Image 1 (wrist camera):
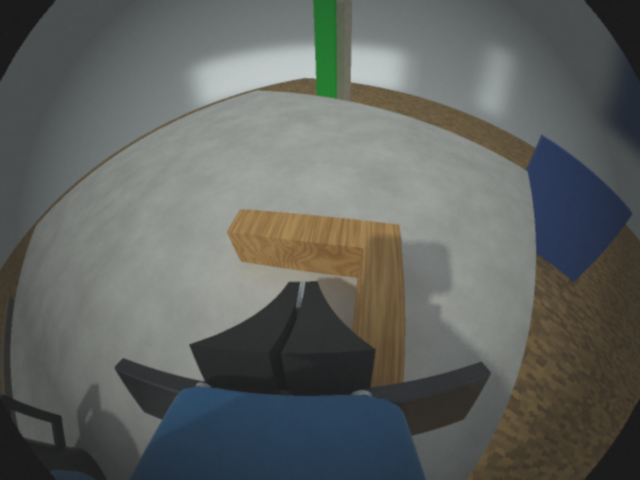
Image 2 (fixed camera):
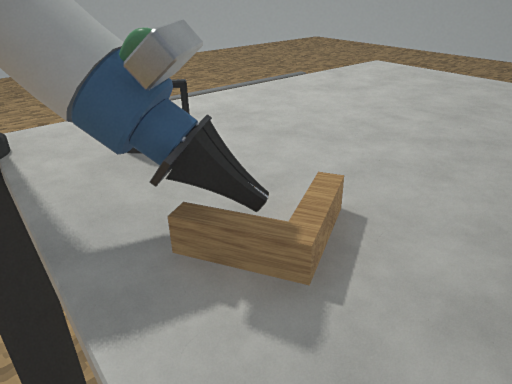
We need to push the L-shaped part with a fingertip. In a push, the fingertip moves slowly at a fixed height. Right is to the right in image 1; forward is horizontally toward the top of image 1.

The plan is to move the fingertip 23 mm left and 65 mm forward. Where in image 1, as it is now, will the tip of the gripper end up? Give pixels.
(277, 213)

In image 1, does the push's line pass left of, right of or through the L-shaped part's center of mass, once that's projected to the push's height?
Left of it

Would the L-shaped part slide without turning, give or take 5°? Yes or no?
No

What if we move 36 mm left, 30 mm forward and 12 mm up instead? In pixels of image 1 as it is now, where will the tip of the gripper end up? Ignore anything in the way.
(245, 238)
